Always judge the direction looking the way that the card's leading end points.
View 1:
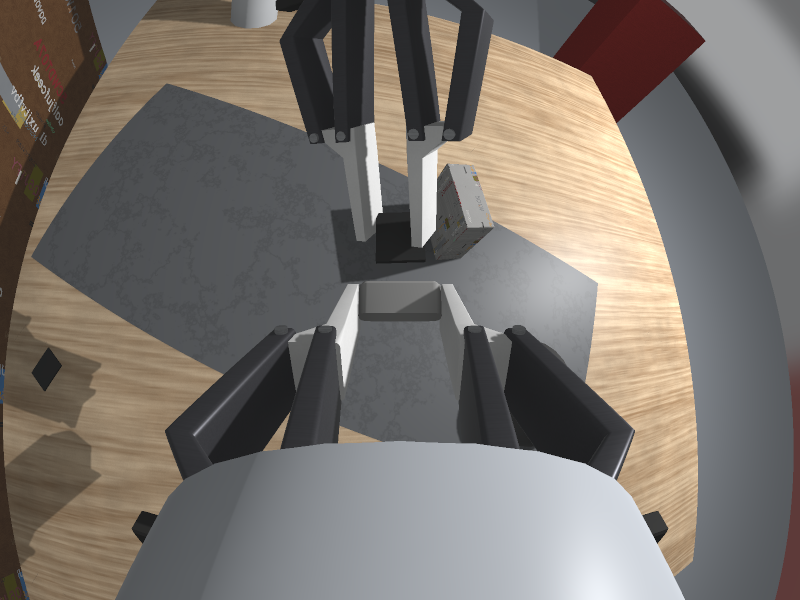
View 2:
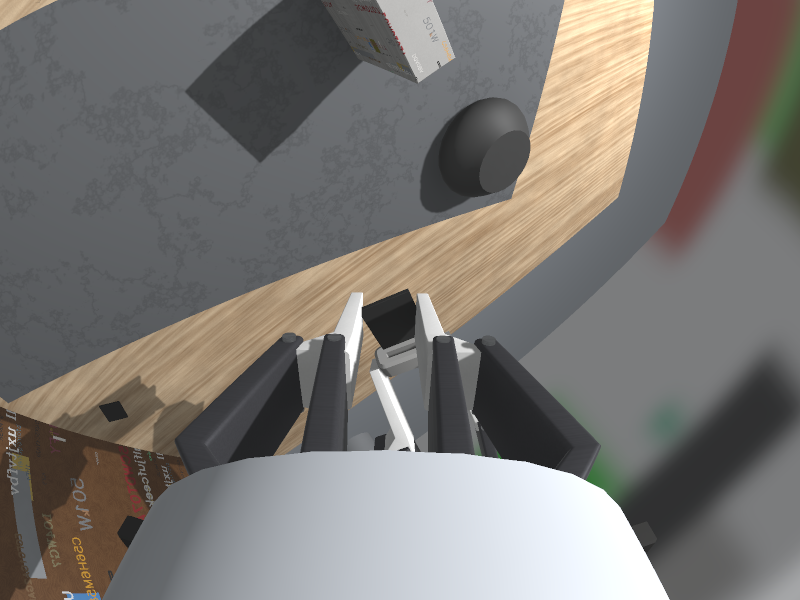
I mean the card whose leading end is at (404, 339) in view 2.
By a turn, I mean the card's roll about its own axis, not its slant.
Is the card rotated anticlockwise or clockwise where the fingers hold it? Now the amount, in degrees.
Anticlockwise, 13°
